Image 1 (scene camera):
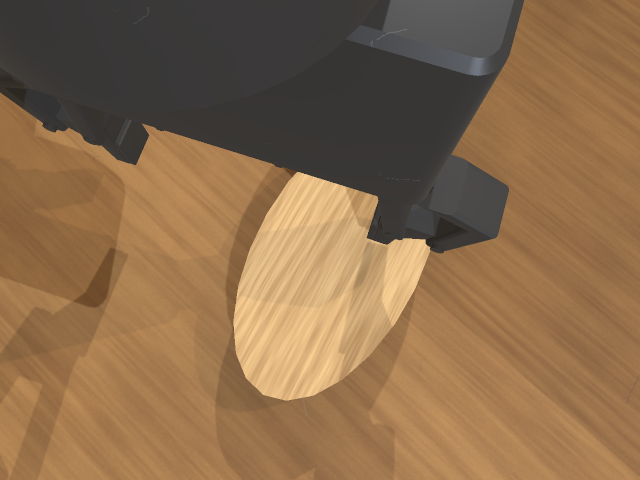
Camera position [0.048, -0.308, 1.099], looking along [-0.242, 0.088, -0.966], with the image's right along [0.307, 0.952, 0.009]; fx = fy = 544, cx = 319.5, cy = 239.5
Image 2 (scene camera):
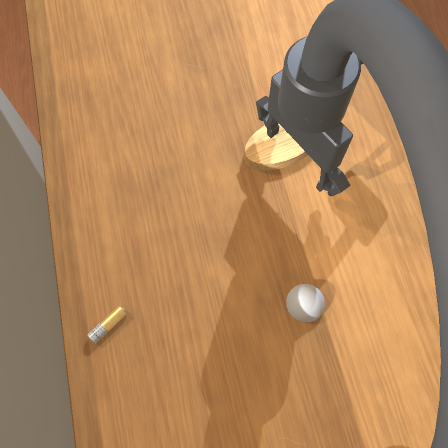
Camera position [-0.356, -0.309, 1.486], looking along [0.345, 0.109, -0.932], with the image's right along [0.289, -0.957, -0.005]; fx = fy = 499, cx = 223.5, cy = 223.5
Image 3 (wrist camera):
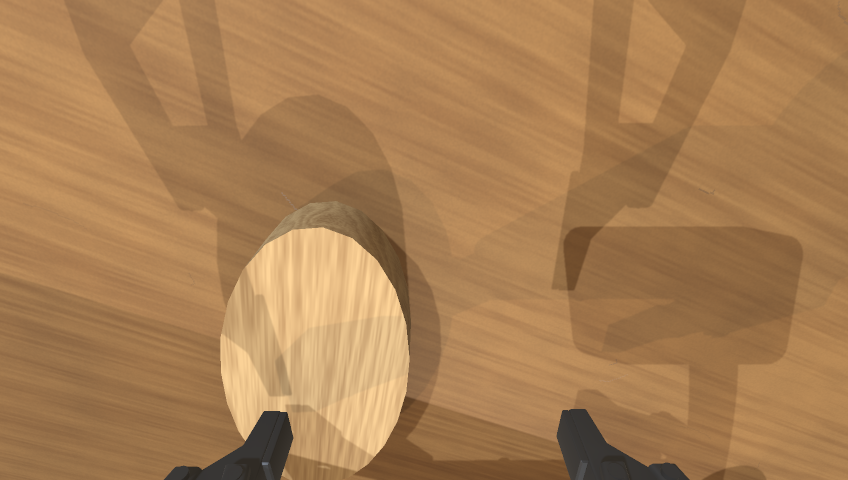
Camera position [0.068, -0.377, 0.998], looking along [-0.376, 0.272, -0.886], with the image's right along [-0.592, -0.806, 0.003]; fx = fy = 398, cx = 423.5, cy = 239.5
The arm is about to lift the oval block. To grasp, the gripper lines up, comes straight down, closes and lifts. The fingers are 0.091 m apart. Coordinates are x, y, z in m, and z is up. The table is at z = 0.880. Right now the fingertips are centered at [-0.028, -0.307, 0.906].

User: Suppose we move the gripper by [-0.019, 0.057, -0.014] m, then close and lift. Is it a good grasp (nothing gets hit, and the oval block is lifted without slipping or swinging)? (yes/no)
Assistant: no

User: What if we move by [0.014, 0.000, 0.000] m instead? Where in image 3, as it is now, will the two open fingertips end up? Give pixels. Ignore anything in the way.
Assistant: [260, 401] and [539, 399]

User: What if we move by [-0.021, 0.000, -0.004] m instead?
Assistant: [335, 446] and [582, 444]

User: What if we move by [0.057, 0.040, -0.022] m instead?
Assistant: [116, 329] and [367, 327]

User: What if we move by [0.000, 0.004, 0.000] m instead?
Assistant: [281, 429] and [546, 428]

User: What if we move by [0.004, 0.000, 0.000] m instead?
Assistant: [281, 417] and [552, 415]

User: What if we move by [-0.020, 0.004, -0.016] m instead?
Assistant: [332, 421] and [561, 419]
